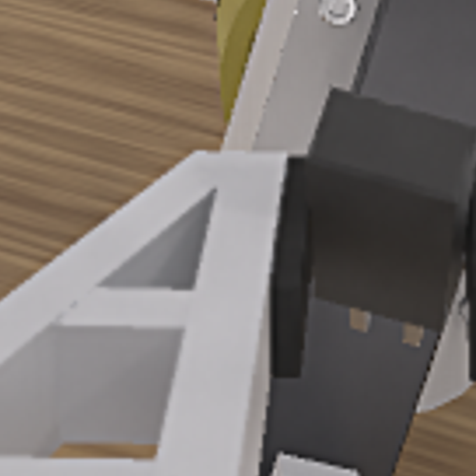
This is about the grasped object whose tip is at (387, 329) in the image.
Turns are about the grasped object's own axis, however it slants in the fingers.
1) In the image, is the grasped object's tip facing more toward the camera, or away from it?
away
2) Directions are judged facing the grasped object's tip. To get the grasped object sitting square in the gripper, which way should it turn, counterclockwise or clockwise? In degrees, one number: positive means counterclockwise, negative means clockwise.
-15
